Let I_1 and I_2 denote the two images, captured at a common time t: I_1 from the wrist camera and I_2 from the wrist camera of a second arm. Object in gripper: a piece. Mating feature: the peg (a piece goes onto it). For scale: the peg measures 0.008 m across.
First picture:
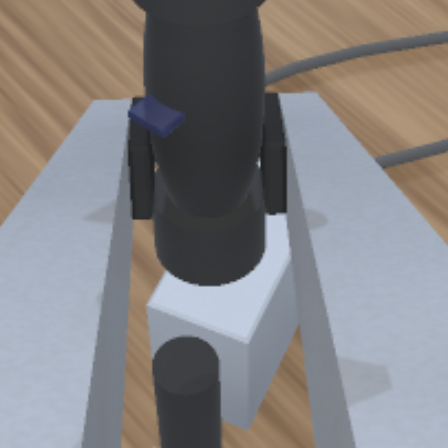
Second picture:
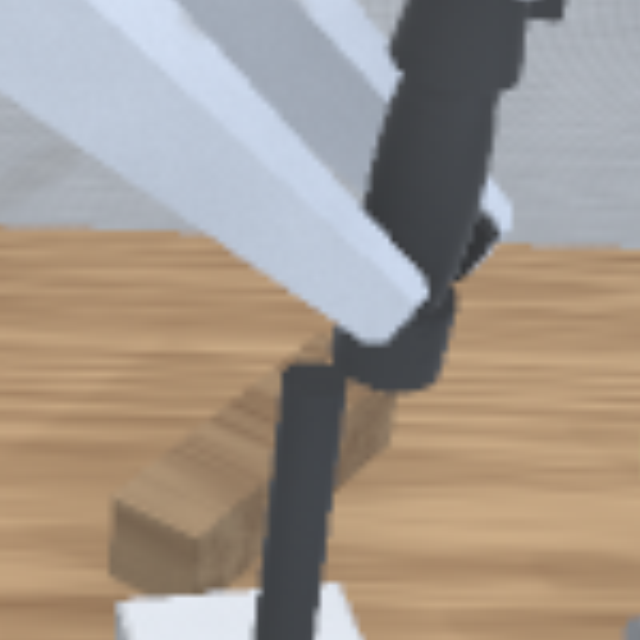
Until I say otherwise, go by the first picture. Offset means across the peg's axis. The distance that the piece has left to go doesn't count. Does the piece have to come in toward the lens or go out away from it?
in
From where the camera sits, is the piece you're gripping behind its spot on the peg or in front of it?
Behind
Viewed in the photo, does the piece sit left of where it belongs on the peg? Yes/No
No
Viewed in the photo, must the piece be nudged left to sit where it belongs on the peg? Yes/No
Yes
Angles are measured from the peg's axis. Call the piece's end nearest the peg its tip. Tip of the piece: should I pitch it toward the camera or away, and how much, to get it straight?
Away, 5°
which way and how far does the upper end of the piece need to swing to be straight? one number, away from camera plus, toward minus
-5°
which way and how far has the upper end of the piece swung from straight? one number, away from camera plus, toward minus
+5°
